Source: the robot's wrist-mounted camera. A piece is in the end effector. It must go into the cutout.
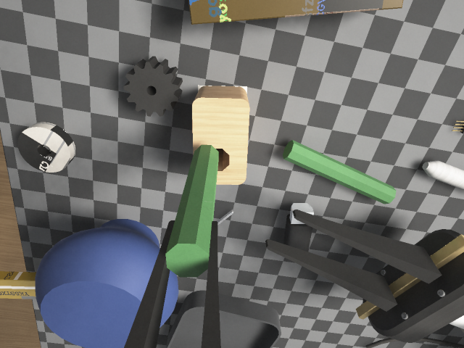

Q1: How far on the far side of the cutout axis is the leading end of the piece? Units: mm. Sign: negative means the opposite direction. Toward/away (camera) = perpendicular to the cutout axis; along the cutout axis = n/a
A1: -5
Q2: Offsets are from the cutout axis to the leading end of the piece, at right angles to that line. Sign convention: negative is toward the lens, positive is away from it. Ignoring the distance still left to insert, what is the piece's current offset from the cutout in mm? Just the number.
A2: -5
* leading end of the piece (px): [206, 156]
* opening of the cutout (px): [217, 159]
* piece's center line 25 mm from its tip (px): [203, 172]
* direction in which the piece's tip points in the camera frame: [0.00, -0.43, 0.90]
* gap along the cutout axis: 8 mm
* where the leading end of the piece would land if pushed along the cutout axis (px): [207, 151]
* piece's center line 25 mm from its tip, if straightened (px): [203, 172]
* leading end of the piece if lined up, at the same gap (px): [216, 164]
